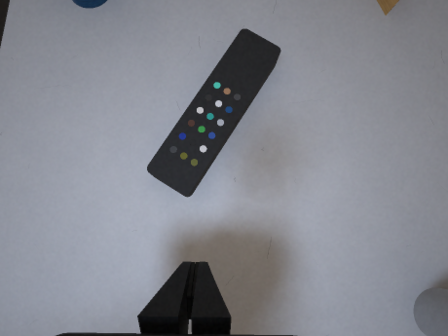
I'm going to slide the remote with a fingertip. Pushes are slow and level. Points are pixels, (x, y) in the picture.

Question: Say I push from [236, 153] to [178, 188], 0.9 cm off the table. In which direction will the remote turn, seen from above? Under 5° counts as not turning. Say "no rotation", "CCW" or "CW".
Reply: CW
